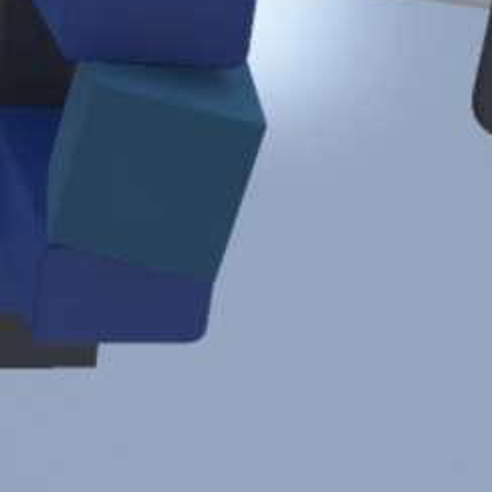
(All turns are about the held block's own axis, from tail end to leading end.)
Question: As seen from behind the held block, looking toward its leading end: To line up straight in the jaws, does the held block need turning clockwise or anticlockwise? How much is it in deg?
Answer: 9° clockwise
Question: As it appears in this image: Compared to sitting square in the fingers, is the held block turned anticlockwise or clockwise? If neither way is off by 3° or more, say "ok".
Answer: clockwise
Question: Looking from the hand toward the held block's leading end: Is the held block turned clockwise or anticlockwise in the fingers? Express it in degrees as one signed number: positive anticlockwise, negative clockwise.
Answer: 9
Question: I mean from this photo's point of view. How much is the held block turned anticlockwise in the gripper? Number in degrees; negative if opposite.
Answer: -9
